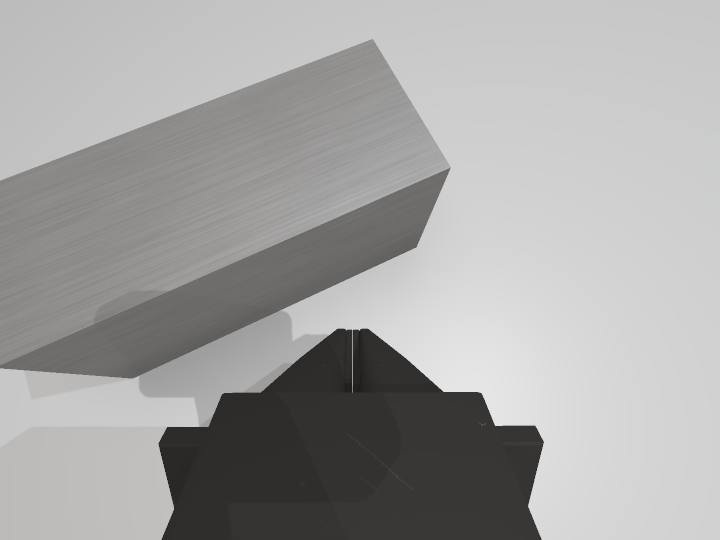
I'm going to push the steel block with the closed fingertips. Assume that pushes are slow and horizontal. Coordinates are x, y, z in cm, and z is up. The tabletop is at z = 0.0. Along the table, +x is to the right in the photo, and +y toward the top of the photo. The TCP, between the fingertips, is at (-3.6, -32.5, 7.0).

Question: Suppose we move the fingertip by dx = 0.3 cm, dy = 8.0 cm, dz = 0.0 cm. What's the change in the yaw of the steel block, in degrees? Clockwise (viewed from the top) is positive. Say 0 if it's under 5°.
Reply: -21

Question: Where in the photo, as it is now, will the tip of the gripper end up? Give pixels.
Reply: (361, 144)

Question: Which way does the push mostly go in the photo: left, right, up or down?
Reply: up
